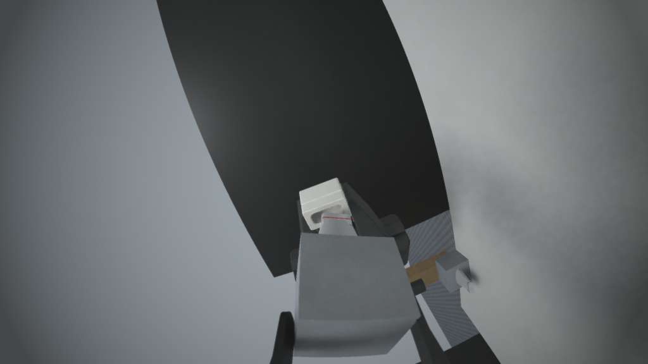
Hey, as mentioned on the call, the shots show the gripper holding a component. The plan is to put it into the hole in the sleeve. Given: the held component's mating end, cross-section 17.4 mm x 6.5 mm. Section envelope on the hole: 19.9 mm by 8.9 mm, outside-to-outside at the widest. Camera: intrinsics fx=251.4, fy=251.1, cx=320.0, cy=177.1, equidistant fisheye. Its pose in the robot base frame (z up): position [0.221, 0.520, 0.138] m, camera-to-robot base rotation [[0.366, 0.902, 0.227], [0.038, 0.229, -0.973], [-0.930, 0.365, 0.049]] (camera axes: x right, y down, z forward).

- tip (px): (335, 217)
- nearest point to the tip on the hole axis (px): (328, 218)
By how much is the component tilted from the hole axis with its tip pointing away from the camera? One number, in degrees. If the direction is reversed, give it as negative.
4
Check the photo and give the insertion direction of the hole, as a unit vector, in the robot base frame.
[-0.34, -0.94, -0.01]
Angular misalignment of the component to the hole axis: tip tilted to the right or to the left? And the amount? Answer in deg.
6° right
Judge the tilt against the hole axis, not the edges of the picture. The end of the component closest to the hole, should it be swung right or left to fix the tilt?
It should be swung left.
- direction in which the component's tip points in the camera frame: [-0.03, -0.50, 0.87]
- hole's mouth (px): (327, 214)
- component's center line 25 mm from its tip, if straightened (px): (345, 247)
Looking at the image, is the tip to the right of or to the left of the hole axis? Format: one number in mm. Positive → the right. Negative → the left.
4.3
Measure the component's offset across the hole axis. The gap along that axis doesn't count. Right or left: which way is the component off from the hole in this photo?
It's off to the right.
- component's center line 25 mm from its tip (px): (339, 247)
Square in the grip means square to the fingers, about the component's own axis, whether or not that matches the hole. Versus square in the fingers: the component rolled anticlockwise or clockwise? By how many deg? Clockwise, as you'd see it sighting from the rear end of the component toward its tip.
17° clockwise
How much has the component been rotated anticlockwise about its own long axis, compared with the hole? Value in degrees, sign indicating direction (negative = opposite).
-26
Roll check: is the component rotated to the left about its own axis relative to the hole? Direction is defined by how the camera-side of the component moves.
no
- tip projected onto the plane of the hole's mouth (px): (334, 213)
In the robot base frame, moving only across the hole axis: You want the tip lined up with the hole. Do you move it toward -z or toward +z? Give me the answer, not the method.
+z
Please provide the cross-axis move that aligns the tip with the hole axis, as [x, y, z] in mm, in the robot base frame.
[-0.7, 0.2, 4.2]
